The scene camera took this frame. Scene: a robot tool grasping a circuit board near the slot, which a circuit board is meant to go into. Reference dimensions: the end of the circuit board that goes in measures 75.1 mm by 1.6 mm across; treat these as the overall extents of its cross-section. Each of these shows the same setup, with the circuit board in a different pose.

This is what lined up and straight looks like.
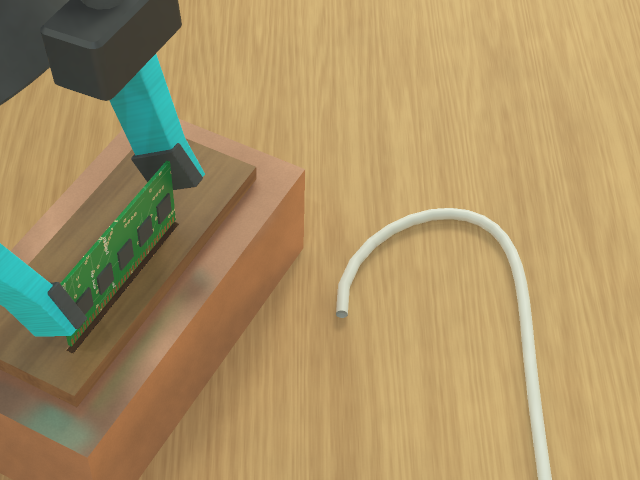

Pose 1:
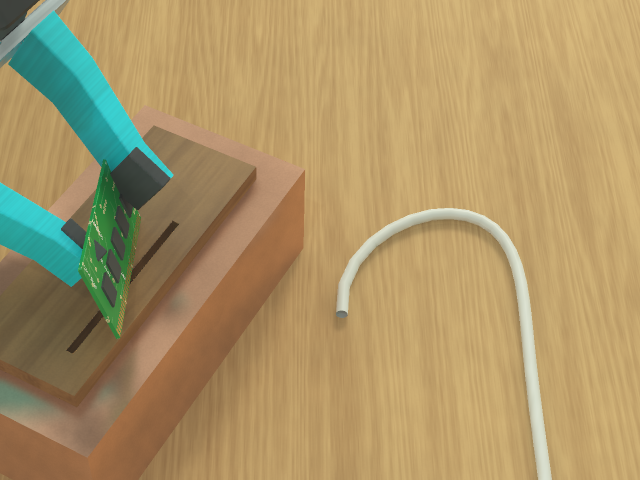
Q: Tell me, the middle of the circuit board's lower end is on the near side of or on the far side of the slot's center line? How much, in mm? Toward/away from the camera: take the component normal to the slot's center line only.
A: near side, 2.0 mm
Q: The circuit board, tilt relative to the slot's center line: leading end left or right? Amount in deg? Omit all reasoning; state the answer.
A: right, 15.8 deg
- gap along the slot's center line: 7.7 mm

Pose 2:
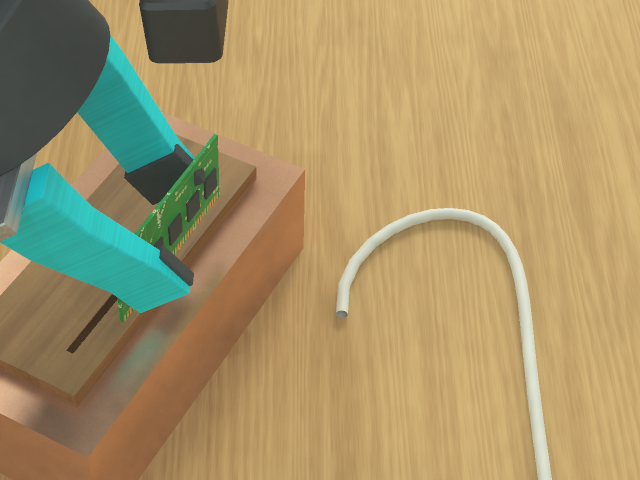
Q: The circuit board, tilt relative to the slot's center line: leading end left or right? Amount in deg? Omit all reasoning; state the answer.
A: left, 1.2 deg
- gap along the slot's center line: 14.8 mm

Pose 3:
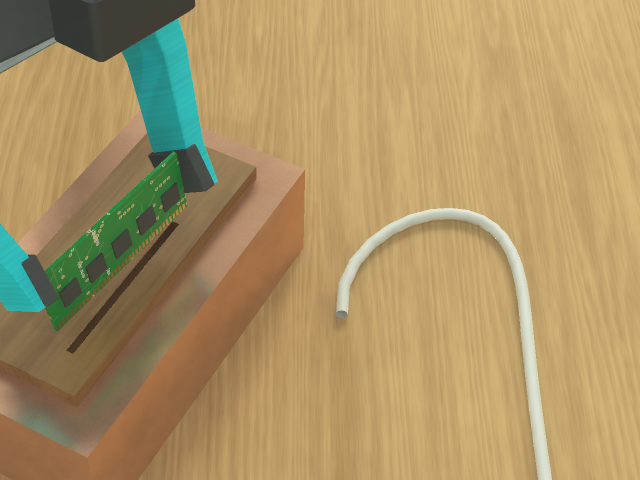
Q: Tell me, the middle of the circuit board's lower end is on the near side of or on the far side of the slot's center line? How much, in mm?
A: far side, 0.1 mm
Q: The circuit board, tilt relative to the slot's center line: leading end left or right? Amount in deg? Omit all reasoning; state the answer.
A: right, 4.6 deg
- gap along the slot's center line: 11.4 mm
